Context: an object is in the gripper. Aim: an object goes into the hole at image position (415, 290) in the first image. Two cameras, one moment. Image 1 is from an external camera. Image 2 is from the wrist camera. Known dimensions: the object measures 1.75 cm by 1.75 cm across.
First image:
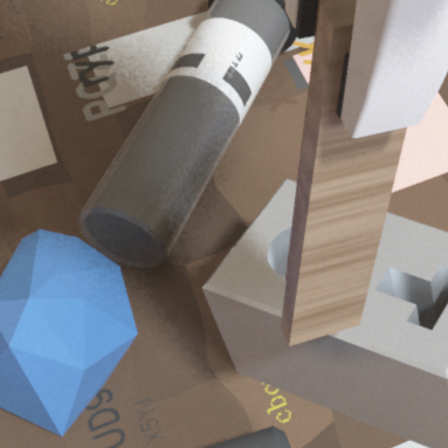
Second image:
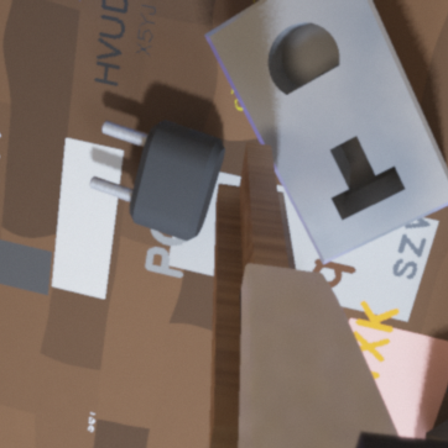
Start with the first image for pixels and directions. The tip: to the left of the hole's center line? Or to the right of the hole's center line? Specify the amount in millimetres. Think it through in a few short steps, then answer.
Tip at (311, 305), hole at (415, 290)
Gap along the axis ≈ 14.9 mm
Pushed straight in, it lands at (321, 340)
Its miss has a component of 102.3 px to the left
Scale that way ≈ 4.01 px/mm
Offset = 102.3 / 4.01 = 25.5 mm
=> 25.5 mm left

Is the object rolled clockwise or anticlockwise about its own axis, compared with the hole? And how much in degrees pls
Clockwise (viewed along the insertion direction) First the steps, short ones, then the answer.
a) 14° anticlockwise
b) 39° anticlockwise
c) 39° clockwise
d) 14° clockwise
Across its tip, its midline runs from (275, 315) to (345, 295)
Matched to the hole, that would run from (291, 332) to (329, 279)
So it's rolled about 39° clockwise
=> c

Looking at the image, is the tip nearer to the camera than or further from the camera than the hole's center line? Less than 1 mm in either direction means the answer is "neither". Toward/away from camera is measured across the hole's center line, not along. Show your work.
Tip at (311, 305), hole at (415, 290)
Gap along the axis ≈ 14.9 mm
Pushed straight in, it lands at (321, 340)
Its miss has a component of 29.3 px nearer to the camera
Scale that way ≈ 3.19 px/mm
Offset = 29.3 / 3.19 = 9.2 mm
=> nearer

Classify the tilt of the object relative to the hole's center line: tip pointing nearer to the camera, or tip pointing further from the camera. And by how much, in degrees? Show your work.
If it were straight, the object would be seen about 38° from end-on
It's seen about 32° from end-on
Its back end leans 38 - 32 = 6° nearer to the camera, so its tip points further from the camera
=> 6° further

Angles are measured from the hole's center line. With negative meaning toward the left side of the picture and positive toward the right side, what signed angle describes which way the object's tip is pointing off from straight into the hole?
-14°

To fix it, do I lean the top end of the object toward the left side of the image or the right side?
Left side

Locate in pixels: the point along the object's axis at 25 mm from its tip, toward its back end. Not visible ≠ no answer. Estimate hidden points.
(321, 244)

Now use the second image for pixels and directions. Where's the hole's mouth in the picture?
(358, 174)

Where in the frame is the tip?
(253, 176)

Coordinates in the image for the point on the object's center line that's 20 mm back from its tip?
(255, 207)

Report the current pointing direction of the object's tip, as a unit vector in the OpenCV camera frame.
[0.00, -0.57, 0.82]

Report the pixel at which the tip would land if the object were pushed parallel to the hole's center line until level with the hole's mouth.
(260, 166)

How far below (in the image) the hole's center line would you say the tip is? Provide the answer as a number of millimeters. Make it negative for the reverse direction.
-1.3

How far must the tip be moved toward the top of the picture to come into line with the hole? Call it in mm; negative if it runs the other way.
-1.3

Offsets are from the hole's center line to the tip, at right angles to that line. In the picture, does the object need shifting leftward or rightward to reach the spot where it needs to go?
It needs shifting rightward.

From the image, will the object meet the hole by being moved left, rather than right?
No
